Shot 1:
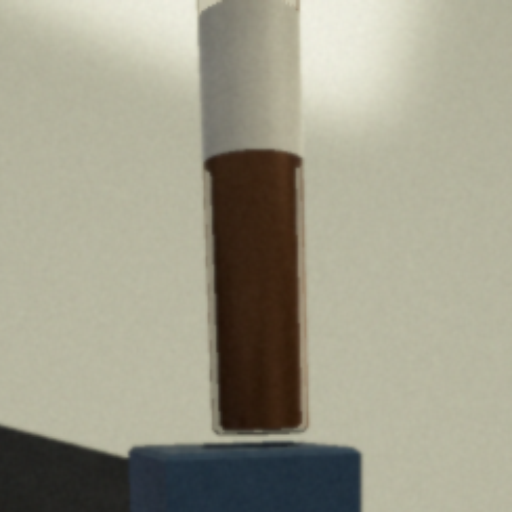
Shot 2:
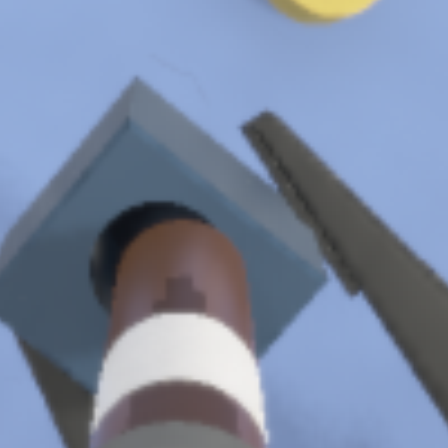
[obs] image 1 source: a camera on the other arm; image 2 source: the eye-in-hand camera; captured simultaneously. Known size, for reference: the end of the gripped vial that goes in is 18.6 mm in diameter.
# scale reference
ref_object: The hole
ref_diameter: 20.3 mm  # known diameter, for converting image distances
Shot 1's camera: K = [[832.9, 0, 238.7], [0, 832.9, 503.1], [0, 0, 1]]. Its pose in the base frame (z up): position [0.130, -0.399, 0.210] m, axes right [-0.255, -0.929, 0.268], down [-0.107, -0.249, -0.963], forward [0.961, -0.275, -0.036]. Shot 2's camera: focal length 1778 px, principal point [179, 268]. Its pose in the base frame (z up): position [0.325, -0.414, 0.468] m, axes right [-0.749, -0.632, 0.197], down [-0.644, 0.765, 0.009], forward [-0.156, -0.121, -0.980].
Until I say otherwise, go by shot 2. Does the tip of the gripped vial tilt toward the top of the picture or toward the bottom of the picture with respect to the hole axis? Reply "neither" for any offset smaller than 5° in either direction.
neither
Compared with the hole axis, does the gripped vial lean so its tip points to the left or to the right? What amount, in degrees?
0°
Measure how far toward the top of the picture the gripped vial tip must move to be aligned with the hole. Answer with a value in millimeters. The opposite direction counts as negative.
+1.2
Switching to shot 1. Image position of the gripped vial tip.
[260, 433]
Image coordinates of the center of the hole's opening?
[250, 445]
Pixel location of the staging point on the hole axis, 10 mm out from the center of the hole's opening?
[249, 393]
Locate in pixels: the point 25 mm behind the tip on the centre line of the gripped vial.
[256, 300]
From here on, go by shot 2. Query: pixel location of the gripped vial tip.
[182, 281]
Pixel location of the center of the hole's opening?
[159, 269]
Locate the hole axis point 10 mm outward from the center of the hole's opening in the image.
[159, 286]
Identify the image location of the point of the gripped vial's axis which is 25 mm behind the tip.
[181, 330]
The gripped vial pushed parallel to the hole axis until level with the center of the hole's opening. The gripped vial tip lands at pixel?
[182, 277]
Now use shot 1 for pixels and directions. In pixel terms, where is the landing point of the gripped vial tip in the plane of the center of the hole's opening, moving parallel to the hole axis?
[260, 445]
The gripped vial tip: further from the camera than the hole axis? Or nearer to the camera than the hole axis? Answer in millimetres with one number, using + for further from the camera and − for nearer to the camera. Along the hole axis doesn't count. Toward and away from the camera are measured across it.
-2.7
